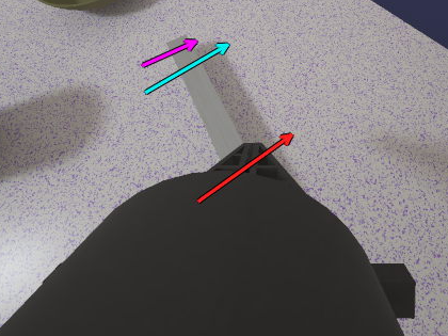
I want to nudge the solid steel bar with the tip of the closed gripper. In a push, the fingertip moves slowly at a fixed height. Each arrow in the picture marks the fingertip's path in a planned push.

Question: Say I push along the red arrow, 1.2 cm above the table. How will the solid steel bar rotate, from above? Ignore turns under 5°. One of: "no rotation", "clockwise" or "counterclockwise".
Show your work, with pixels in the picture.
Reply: The push goes from (199, 200) to (290, 135).
In the picture, it goes mostly right.
The center of mass is at (214, 115).
The push's line passes below the center of mass.
Pushing right, below the center of mass, turns it counterclockwise.
Answer: counterclockwise
